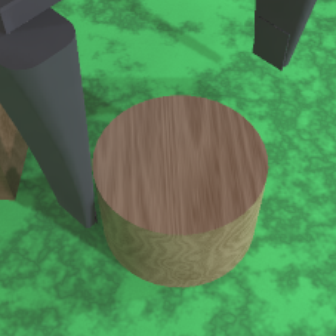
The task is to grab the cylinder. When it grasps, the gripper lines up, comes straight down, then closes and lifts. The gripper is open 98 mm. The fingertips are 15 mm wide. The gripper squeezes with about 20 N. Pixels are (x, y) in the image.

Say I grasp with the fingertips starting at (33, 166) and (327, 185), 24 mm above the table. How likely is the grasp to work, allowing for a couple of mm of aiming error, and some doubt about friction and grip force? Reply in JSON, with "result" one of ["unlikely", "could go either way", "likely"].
{"result": "likely"}
